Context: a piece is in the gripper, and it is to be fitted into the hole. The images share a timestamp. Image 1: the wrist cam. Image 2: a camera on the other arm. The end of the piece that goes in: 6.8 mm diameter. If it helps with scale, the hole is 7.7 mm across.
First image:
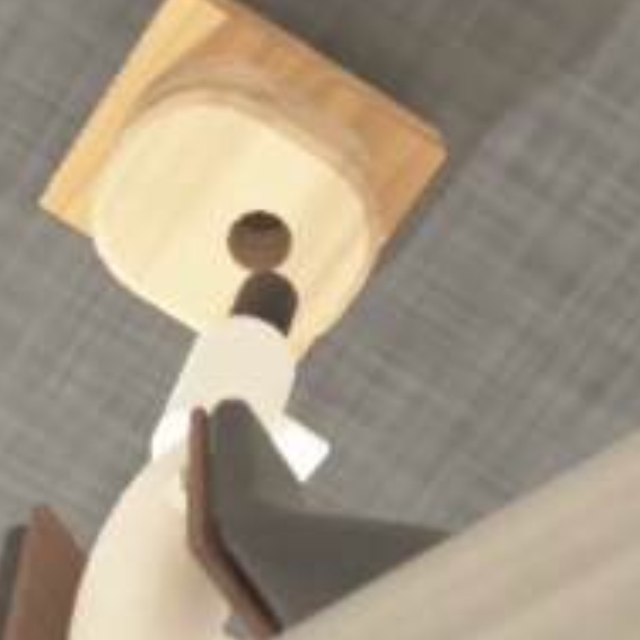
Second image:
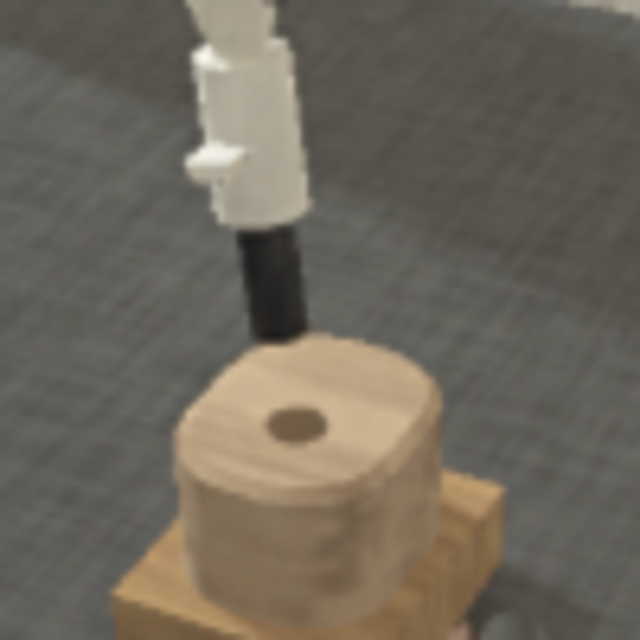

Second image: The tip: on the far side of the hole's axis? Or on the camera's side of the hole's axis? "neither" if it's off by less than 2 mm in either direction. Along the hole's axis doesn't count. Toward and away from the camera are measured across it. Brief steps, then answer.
The second image: tip at [280, 334], hole at [297, 424]
The first image: tip at [268, 297], hole at [260, 241]
Let g be the gap along the axis, d the offset away from the second image's camera, and s the offset to the right in the second image
s ≈ -1.6 mm
In the second image it looks 10.4 mm out along the axis: 0.81 g + 0.58 d = 10.4
In the first image it looks 1.4 mm across the axis (right is positive): -1.0 d + 0.02 s = 1.4
Solving: g = 13.9 mm, d = -1.4 mm
Answer: neither
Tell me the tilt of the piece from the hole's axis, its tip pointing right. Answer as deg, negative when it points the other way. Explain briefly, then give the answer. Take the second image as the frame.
Tip at [280, 334]
30 mm back along its center line: [246, 89]
If it were straight, that would be at [273, 102]
The difference has a component of 27.3 px left
At about 9.2 px/mm, that's 27.3 / 9.2 = 3.0 mm
Its tail end leans asin(3.0 / 30) = 6° that way, so its tip points right
Answer: 6
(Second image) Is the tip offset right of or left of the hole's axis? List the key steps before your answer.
Tip at [280, 334], hole at [297, 424]
Gap along the axis ≈ 13.7 mm
Pushed straight in, it lands at [283, 431]
Its miss has a component of 13.9 px left
Scale that way ≈ 8.48 px/mm
Offset = 13.9 / 8.48 = 1.6 mm
Answer: left
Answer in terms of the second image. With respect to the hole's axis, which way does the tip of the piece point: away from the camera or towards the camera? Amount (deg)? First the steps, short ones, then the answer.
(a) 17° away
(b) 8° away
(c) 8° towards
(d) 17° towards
If it were straight, the piece would be seen about 57° from end-on
It's seen about 65° from end-on
Its tail end leans 65 - 57 = 8° away from the camera, so its tip points towards the camera
Answer: c
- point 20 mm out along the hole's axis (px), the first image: [256, 302]
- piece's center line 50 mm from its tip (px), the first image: [170, 554]
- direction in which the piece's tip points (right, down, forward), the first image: [0.22, -0.39, 0.89]
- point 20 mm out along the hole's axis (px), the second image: [293, 281]
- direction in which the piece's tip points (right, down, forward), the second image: [0.11, 0.89, 0.45]
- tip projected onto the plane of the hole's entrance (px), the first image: [270, 256]
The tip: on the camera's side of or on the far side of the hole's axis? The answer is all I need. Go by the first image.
far side
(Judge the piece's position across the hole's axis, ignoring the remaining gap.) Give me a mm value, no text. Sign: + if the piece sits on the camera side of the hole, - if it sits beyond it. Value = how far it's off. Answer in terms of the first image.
-1.7
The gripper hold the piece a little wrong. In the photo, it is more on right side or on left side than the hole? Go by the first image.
Right side
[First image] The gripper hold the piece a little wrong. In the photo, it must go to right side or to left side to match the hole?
Left side
